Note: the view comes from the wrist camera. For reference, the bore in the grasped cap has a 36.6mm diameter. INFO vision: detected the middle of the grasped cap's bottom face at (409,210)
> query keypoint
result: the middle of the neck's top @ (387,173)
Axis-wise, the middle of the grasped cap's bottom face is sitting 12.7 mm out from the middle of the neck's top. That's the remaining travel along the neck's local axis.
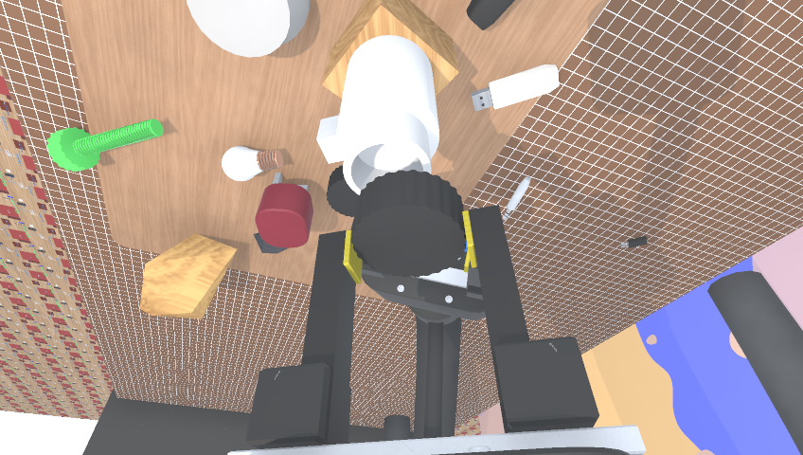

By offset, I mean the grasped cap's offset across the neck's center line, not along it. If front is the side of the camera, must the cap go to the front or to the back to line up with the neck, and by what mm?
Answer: To the front, 8.2 mm.

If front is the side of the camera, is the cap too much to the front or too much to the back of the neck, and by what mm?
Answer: Too much to the back, 8.2 mm.

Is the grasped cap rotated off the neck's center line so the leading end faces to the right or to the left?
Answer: Right

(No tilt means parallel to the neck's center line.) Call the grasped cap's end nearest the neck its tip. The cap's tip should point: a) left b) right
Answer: a

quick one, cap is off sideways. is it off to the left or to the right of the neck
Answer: to the right

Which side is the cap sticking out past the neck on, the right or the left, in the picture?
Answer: right
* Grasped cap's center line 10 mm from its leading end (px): (408,229)
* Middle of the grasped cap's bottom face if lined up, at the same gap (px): (386,195)
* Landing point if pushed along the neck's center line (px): (408,188)
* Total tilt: 3°
